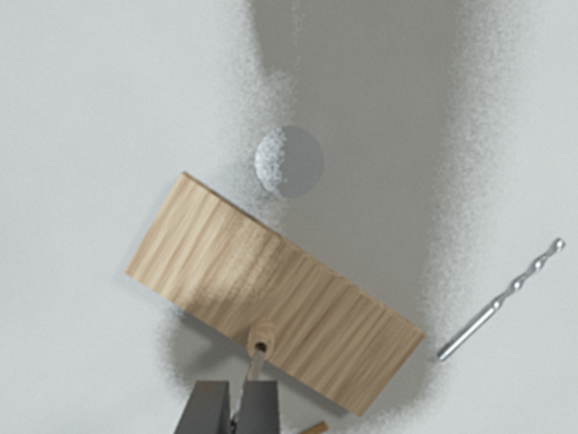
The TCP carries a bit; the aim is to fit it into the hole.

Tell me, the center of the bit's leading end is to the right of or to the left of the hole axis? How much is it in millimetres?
Left, 0.1 mm
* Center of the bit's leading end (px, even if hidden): (259, 355)
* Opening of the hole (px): (260, 348)
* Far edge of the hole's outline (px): (259, 354)
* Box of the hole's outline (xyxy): [253, 342, 266, 354]
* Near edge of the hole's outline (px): (260, 342)
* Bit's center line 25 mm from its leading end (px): (249, 387)
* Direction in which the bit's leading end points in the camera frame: [0.07, -0.38, 0.92]
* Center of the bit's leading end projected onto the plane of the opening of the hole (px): (259, 348)
